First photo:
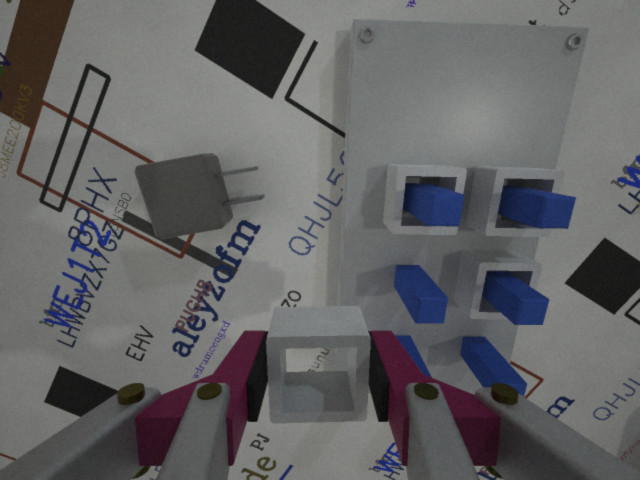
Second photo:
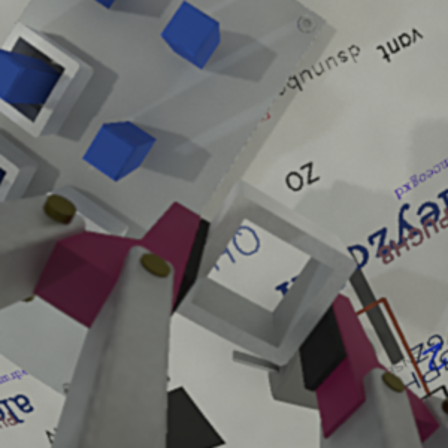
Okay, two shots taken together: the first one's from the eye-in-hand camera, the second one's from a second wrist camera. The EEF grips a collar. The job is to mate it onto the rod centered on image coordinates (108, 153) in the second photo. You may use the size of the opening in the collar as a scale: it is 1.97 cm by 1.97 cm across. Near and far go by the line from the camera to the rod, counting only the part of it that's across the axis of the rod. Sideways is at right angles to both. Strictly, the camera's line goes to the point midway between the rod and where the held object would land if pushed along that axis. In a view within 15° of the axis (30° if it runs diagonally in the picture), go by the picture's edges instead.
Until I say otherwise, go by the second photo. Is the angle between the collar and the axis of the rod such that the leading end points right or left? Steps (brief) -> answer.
Leading end at (258, 258)
10 mm back along its center line: (260, 274)
If it were straight, that would be at (262, 273)
The difference has a component of 1.7 px left
At about 4.98 px/mm, that's 1.7 / 4.98 = 0.3 mm
Its rear end leans asin(0.3 / 10) = 2° that way, so its leading end points right
=> Right
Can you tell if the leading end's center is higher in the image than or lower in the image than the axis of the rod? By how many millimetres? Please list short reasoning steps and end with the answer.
Leading end at (258, 258), rod at (108, 153)
Gap along the axis ≈ 18.0 mm
Pushed straight on, it lands at (253, 236)
Its miss has a component of 83.5 px down in the image
Scale that way ≈ 3.83 px/mm
Offset = 83.5 / 3.83 = 21.8 mm
=> 21.8 mm lower
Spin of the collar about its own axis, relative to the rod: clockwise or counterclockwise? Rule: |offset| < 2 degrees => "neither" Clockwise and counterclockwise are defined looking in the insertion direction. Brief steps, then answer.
Across its leading end, its midline runs from (206, 228) to (308, 285)
Matched to the rod, that would run from (207, 226) to (307, 286)
So it's rolled about 1° counterclockwise
=> neither
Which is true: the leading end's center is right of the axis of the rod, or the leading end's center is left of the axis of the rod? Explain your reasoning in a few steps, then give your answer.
Leading end at (258, 258), rod at (108, 153)
Gap along the axis ≈ 18.0 mm
Pushed straight on, it lands at (253, 236)
Its miss has a component of 144.6 px right
Scale that way ≈ 3.88 px/mm
Offset = 144.6 / 3.88 = 37.3 mm
=> Right
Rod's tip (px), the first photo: (432, 311)
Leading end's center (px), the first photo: (316, 344)
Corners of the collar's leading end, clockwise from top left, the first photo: (273, 306), (360, 305), (357, 379), (276, 381)
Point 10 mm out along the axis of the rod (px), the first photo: (442, 326)
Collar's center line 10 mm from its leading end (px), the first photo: (317, 364)
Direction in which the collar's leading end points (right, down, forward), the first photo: [-0.03, -0.25, 0.97]
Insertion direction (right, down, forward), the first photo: [-0.01, -0.28, 0.96]
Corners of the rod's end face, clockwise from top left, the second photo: (103, 127), (133, 148), (114, 178), (85, 158)
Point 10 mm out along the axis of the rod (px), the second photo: (98, 156)
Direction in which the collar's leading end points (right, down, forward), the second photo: [-0.03, -0.04, 1.00]
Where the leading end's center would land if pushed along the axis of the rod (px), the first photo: (316, 314)
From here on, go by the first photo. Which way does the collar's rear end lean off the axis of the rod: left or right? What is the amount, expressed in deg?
2 degrees right
